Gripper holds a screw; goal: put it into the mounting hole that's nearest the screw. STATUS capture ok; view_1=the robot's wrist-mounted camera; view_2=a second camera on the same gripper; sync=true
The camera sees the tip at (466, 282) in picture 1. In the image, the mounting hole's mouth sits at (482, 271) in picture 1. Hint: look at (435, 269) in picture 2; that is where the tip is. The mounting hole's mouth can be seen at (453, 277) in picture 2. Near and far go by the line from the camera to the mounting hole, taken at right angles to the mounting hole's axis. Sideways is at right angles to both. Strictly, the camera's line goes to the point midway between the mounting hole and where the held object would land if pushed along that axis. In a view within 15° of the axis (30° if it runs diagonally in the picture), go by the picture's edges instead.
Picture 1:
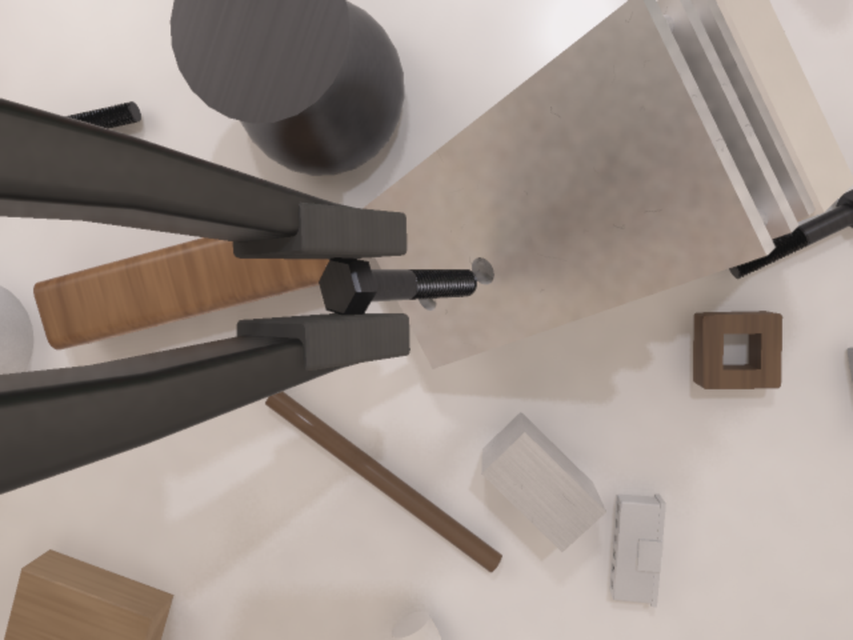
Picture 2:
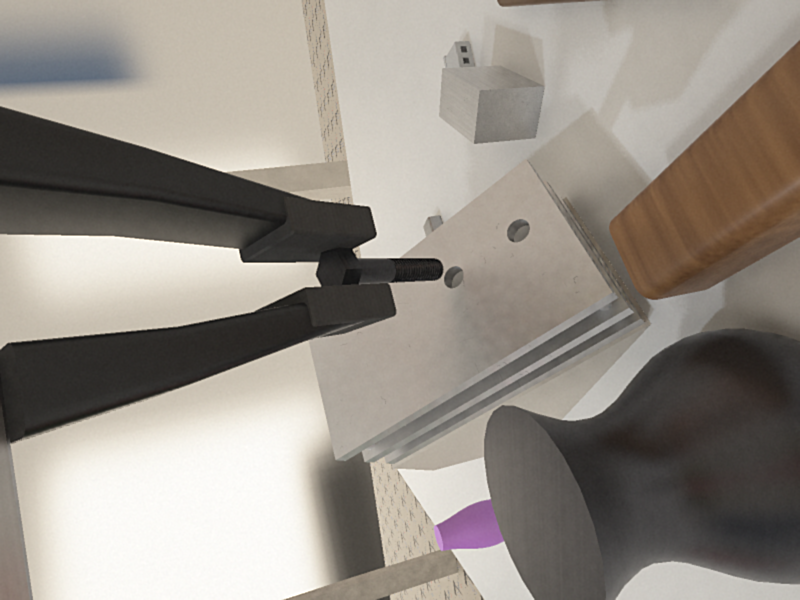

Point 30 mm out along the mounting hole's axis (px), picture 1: (412, 308)
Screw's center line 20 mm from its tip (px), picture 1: (420, 284)
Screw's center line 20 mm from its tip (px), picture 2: (397, 270)
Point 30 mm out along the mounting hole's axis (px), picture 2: (402, 247)
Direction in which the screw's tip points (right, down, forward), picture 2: [0.64, -0.06, 0.76]
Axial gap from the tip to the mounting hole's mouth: 9.4 mm
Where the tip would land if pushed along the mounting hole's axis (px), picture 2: (449, 277)
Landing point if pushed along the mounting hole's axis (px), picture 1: (487, 272)
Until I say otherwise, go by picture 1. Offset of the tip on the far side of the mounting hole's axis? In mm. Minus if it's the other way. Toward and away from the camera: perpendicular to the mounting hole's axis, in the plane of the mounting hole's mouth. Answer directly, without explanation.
-1.4
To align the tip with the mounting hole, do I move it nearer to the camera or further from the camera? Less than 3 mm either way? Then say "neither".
neither
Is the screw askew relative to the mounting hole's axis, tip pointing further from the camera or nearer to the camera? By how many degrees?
12° further
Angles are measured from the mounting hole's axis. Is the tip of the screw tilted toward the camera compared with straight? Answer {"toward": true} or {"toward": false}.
{"toward": false}
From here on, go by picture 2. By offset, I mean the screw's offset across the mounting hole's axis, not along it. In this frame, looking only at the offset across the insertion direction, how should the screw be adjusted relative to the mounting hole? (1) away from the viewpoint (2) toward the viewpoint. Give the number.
2
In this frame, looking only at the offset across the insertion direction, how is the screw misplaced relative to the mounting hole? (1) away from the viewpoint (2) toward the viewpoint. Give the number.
1
